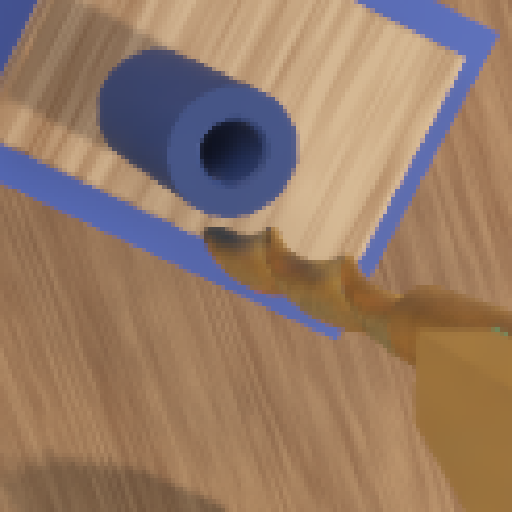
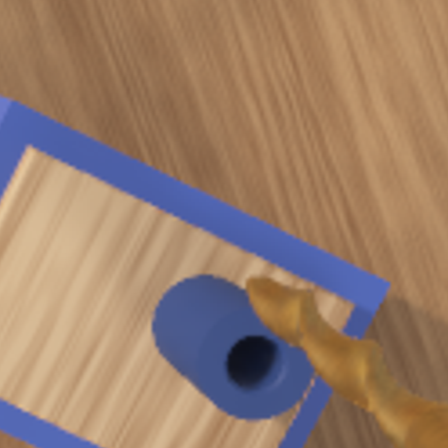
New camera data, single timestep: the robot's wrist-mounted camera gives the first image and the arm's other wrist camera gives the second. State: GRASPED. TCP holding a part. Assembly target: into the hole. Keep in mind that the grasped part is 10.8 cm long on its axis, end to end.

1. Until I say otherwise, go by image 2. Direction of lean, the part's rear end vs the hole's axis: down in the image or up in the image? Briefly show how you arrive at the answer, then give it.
Leading end at (269, 291)
50 mm back along its center line: (403, 407)
If it were straight, that would be at (391, 358)
The difference has a component of 50.3 px down in the image
At about 7.15 px/mm, that's 50.3 / 7.15 = 7.0 mm
Its rear end leans asin(7.0 / 50) = 8° that way, so its leading end points up in the image
So: Down

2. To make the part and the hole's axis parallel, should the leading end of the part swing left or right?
Right

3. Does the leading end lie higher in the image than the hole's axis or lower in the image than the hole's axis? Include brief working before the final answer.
Leading end at (269, 291), hole at (255, 363)
Gap along the axis ≈ 2.9 mm
Pushed straight in, it lands at (264, 288)
Its miss has a component of 75.5 px up in the image
Scale that way ≈ 5.61 px/mm
Offset = 75.5 / 5.61 = 13.5 mm
So: Higher
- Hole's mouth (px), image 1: (232, 152)
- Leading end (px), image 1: (230, 244)
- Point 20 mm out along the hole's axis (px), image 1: (292, 186)
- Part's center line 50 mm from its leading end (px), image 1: (386, 308)
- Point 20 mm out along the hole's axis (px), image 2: (295, 392)
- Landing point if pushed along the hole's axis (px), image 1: (223, 238)
